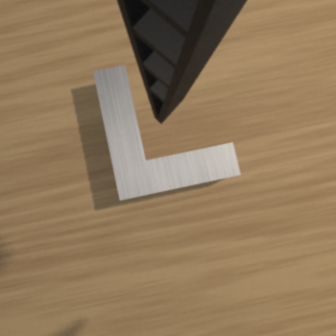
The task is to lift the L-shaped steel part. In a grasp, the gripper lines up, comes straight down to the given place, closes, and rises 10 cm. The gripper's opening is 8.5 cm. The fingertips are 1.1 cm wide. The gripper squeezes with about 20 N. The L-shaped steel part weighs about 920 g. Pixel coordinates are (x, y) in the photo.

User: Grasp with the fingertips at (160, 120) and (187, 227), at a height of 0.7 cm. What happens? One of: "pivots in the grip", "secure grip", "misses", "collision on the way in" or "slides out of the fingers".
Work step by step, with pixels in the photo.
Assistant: Way in: clear.
The fingers overlap it by 2.4 cm from their tips.
Width at the pads: 2.3 cm
Once gripped, the pads press on it head-on.
Weight: about 920 g
Center of mass: (149, 148), 2.7 cm horizontally from the middle of where it's gripped
The pads can hold that.
Answer: secure grip
